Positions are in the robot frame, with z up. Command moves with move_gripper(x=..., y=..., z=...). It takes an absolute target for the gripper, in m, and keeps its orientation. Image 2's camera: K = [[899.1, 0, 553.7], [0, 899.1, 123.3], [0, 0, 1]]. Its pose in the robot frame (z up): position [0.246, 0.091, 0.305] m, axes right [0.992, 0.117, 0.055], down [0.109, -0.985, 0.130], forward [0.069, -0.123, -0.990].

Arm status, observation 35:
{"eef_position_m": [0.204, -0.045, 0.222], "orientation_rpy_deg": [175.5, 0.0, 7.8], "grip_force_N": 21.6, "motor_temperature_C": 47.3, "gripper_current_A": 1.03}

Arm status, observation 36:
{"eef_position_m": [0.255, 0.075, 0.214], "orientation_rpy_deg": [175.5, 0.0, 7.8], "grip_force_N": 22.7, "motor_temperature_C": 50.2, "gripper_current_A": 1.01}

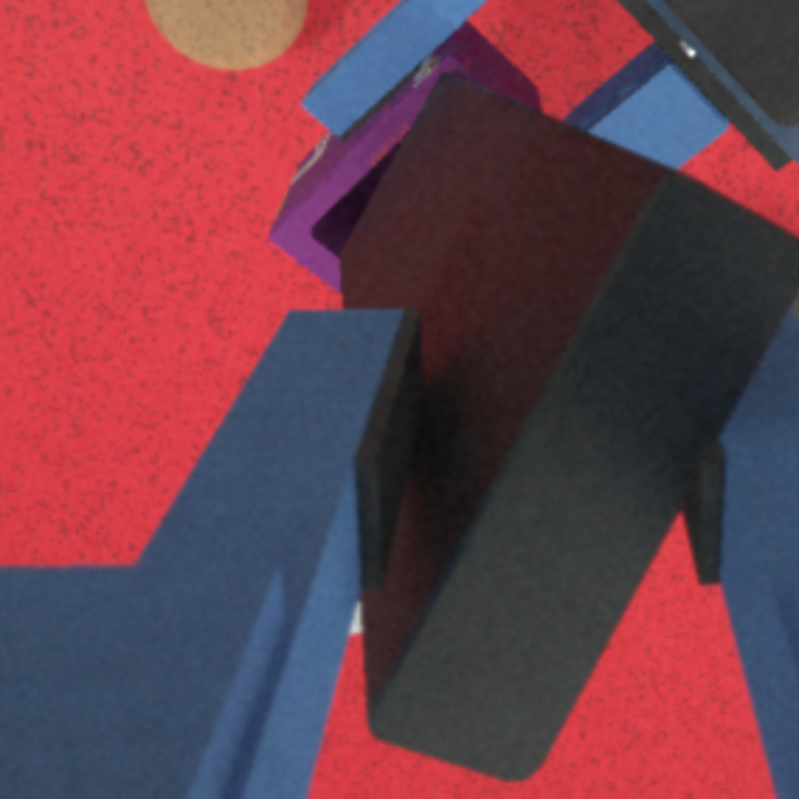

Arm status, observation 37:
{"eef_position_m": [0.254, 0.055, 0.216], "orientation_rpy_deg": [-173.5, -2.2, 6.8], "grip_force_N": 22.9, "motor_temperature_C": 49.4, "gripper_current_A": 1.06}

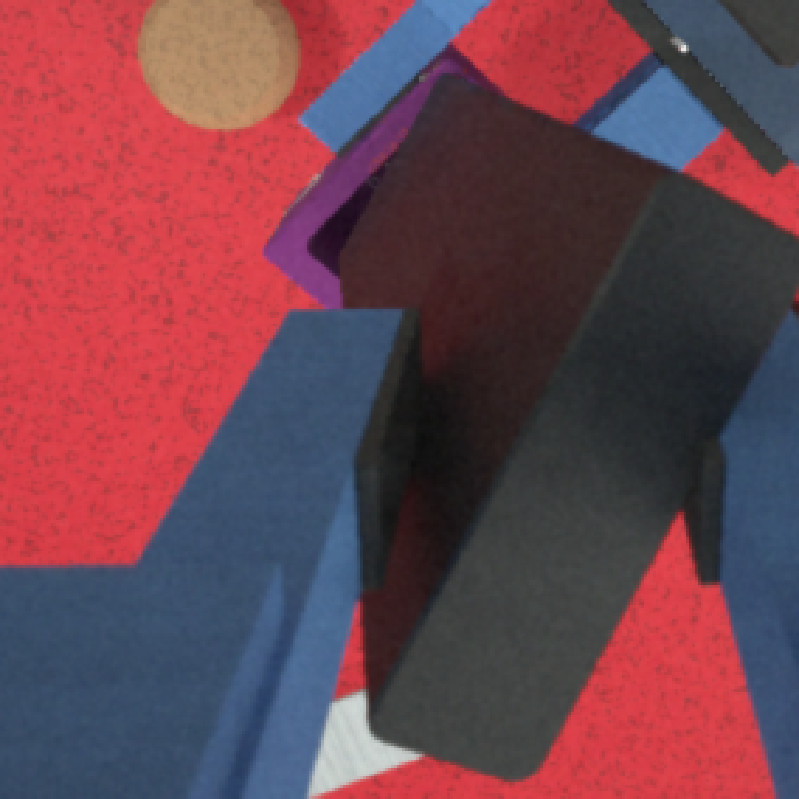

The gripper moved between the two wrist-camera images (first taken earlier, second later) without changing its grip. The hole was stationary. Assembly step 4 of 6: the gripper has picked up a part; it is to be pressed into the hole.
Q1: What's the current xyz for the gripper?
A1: [0.254, 0.055, 0.216]
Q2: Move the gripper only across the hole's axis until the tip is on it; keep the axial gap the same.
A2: move_gripper(x=0.250, y=0.050, z=0.216)
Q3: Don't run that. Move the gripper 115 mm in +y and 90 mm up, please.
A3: move_gripper(x=0.254, y=0.170, z=0.306)
